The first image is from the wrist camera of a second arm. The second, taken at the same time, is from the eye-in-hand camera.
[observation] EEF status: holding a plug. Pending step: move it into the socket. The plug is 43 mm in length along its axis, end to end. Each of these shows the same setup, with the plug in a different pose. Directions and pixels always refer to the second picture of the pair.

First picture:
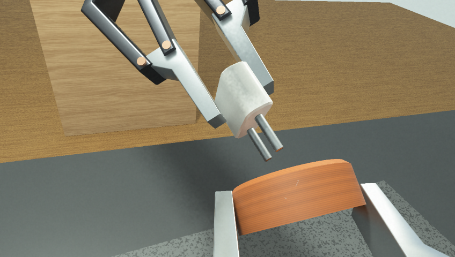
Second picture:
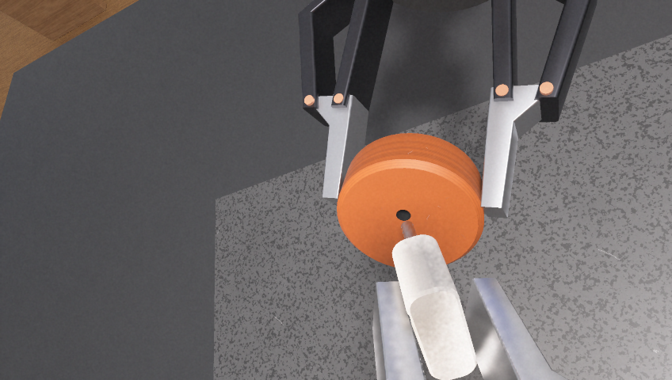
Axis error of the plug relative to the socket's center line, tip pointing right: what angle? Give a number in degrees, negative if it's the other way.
-16

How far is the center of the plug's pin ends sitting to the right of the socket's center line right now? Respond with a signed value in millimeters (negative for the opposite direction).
1.6

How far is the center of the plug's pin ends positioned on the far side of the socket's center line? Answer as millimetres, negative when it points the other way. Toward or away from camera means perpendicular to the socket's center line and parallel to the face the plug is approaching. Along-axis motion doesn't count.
-5.6

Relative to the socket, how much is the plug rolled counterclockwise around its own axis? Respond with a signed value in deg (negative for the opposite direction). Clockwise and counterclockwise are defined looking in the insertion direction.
-3

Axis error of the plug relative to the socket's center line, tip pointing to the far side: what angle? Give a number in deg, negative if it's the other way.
7

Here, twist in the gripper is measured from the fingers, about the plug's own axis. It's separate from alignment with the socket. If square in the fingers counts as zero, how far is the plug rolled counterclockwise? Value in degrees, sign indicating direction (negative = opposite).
19

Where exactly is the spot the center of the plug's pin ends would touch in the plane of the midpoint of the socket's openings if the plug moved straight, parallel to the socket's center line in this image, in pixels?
(415, 223)

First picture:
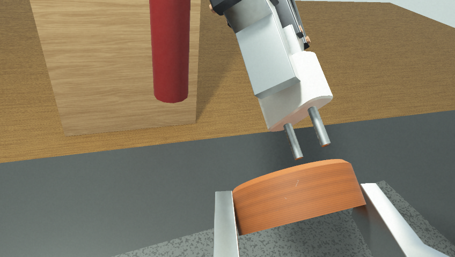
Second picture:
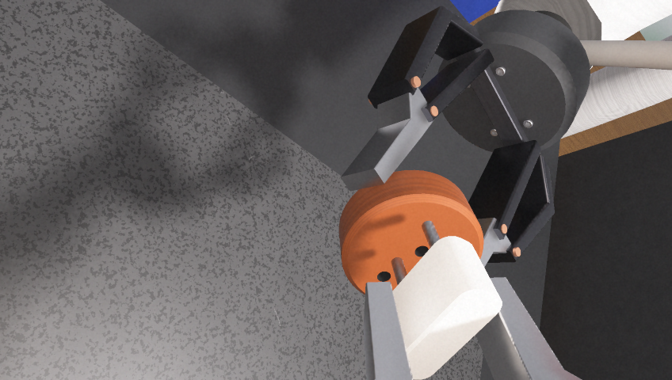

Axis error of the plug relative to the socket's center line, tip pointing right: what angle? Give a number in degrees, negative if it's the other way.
-2

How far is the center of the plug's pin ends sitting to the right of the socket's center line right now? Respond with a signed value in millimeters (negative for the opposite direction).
5.5

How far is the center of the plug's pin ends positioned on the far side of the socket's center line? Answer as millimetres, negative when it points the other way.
-16.1

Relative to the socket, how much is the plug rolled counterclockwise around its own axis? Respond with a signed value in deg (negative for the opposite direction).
17

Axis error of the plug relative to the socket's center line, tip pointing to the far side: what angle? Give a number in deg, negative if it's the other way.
-2

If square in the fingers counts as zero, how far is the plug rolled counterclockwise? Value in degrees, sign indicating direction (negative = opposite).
-31

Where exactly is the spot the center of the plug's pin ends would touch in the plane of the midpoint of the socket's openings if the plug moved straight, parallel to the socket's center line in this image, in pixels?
(407, 230)

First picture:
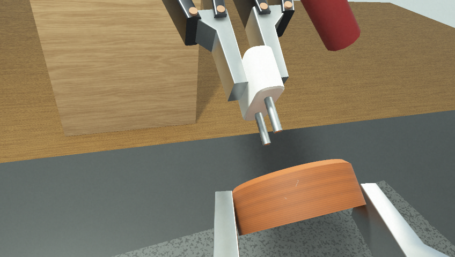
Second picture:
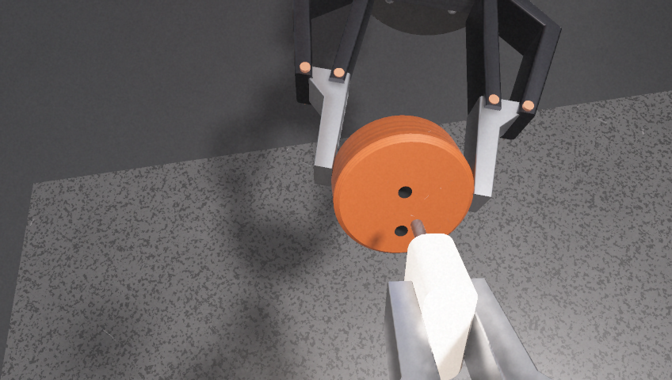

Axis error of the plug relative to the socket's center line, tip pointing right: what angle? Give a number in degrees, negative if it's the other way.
0

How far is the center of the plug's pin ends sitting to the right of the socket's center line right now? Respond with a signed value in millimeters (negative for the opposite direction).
0.0

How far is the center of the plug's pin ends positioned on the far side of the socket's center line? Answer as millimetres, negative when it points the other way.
0.0

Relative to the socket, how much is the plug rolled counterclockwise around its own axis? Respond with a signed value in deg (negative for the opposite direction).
0

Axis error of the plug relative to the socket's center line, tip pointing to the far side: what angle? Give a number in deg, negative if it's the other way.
0

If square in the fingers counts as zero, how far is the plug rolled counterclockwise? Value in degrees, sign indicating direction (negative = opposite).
0

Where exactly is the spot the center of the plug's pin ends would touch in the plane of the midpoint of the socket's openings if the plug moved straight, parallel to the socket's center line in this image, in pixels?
(403, 212)
